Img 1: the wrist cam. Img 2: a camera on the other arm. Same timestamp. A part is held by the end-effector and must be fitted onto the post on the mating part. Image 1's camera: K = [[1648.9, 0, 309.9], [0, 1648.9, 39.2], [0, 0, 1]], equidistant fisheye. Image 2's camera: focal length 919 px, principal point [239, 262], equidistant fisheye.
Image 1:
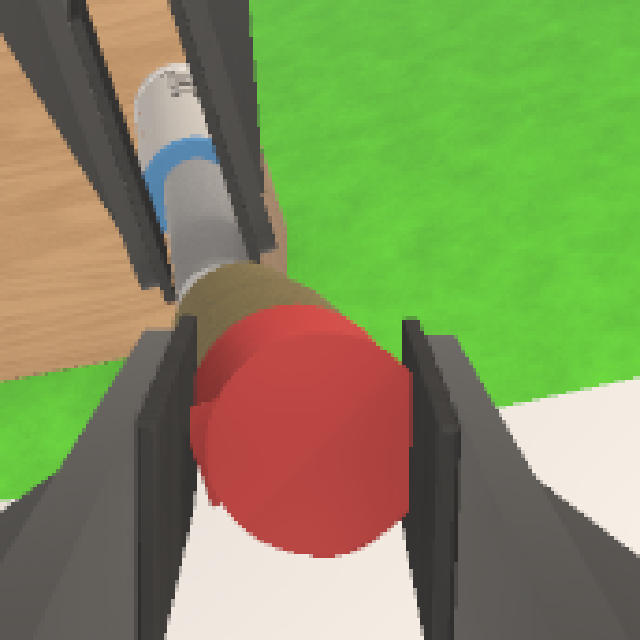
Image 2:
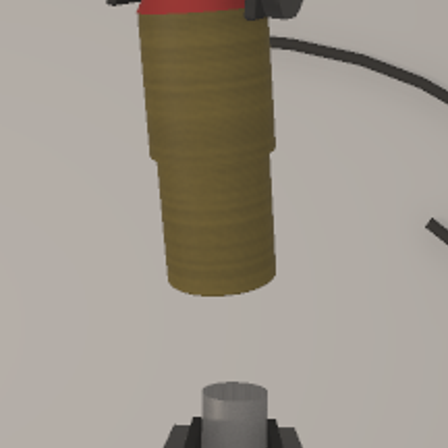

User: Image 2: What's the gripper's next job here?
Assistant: Swing the part's rear end 5 degrees right and 11 degrees farther from the camera, pivoting on its leading end. Shift the part 3 mm right and 3 mm farther from the camera. Then guide it straight on.
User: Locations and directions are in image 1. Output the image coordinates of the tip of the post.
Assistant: [219, 305]
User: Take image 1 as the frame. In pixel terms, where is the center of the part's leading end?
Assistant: [243, 333]
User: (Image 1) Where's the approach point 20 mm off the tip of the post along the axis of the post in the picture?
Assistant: [231, 362]
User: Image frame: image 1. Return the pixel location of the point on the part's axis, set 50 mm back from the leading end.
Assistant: [306, 423]
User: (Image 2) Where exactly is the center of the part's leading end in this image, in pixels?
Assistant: [222, 276]
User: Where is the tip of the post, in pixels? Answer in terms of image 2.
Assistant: [235, 391]
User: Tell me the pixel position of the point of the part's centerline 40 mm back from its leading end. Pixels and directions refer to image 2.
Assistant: [203, 22]
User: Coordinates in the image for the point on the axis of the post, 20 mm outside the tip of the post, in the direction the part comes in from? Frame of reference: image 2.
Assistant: [237, 273]
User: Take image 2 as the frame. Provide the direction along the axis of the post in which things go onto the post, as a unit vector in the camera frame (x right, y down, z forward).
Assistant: [-0.02, 0.99, 0.16]
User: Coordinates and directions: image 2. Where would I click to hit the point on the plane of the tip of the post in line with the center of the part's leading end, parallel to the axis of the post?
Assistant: [219, 396]
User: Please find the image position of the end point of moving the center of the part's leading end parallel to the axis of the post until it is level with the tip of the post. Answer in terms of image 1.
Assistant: [231, 278]
